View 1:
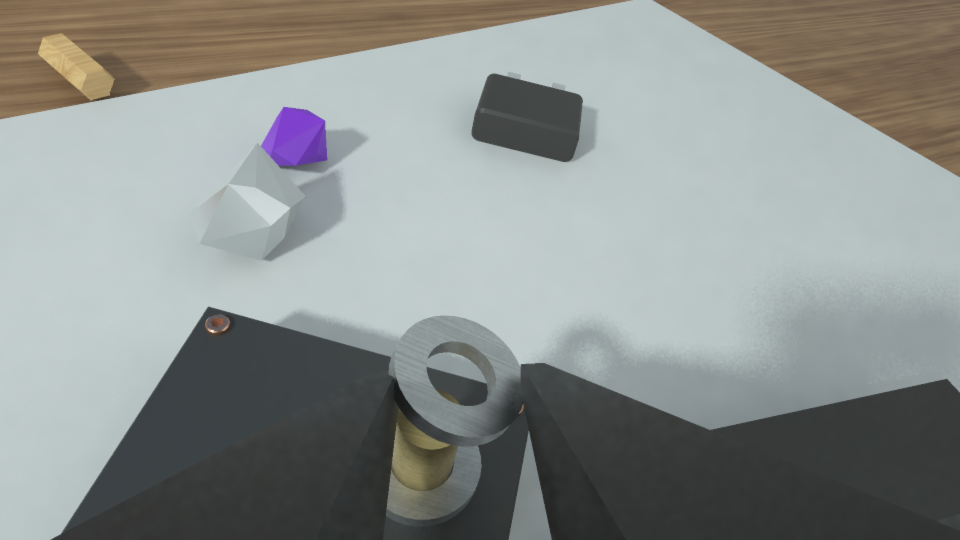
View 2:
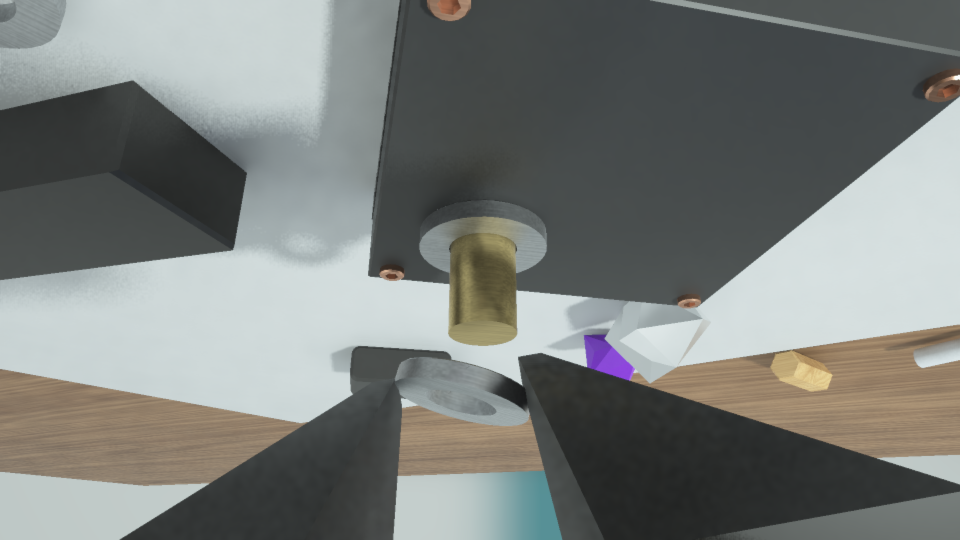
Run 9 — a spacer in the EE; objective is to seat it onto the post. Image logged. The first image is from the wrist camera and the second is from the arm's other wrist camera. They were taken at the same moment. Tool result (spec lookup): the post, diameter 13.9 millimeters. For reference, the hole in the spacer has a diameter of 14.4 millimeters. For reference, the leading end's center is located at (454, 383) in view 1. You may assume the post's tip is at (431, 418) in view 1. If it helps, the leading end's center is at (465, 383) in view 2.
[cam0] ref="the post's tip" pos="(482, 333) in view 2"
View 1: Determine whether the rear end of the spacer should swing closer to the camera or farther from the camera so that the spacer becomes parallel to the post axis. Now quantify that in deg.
closer, 3°

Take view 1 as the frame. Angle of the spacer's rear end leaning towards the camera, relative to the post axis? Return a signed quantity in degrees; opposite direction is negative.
-3

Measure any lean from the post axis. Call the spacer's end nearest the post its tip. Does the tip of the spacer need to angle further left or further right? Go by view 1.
Further right

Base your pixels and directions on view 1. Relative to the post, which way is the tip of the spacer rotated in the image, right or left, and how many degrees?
Left, 13 degrees

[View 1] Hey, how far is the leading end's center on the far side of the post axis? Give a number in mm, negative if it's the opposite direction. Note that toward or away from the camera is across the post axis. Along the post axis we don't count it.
3.2

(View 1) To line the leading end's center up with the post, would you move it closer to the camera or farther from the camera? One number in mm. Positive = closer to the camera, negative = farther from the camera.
3.2
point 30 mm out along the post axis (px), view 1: (450, 331)
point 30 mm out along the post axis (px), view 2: (482, 489)
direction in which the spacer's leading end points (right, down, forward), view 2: [0.23, -0.87, 0.42]
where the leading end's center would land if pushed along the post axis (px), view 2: (466, 338)
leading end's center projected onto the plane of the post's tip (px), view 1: (448, 407)

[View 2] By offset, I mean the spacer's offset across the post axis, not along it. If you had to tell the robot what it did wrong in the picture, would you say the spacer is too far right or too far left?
I'd say it's too far left.

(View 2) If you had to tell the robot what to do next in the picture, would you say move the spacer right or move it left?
I'd say move it right.

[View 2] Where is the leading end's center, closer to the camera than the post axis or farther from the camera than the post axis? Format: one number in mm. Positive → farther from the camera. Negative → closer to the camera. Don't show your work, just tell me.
2.8

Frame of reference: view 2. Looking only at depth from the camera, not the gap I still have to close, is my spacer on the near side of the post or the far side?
It's on the far side.
